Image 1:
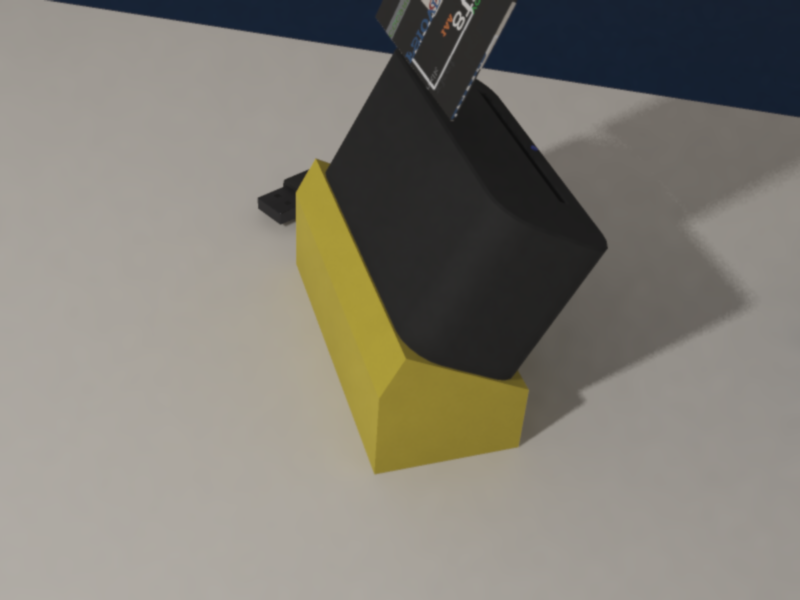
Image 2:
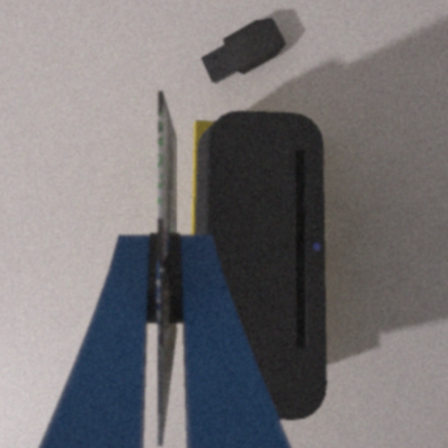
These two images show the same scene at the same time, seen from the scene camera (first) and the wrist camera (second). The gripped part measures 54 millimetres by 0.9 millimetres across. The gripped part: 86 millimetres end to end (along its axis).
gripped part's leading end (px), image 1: (411, 65)
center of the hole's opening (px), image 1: (520, 143)
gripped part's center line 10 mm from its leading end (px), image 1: (429, 27)
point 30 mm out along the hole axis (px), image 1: (586, 42)
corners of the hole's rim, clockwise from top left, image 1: (478, 90), (486, 93), (568, 204), (560, 201)
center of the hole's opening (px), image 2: (301, 246)
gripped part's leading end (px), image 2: (175, 232)
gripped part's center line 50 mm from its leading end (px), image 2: (168, 244)
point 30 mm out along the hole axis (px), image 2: (328, 255)
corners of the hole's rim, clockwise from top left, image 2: (295, 149), (304, 150), (306, 347), (297, 347)
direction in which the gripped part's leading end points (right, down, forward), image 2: [0.04, 0.21, 0.98]
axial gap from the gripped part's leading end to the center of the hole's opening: 7 mm
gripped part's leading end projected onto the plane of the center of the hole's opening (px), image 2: (174, 230)
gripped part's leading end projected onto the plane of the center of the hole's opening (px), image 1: (397, 88)
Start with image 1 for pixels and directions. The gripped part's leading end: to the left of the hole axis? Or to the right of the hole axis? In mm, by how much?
left, 33 mm
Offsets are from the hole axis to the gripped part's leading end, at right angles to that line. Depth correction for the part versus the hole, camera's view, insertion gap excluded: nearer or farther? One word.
farther
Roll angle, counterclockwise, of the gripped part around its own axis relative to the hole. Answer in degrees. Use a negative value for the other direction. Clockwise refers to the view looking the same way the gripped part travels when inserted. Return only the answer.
2
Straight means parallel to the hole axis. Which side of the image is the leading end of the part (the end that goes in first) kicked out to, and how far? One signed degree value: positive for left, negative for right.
-4°
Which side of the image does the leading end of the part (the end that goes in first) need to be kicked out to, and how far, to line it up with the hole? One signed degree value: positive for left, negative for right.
4°
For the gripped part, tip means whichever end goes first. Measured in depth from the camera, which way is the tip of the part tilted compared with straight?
Away from the camera
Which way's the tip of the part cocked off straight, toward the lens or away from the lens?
Away
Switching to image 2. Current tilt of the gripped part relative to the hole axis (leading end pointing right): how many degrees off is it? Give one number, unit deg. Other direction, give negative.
4
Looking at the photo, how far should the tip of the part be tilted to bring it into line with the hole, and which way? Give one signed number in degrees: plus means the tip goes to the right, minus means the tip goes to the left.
-4°
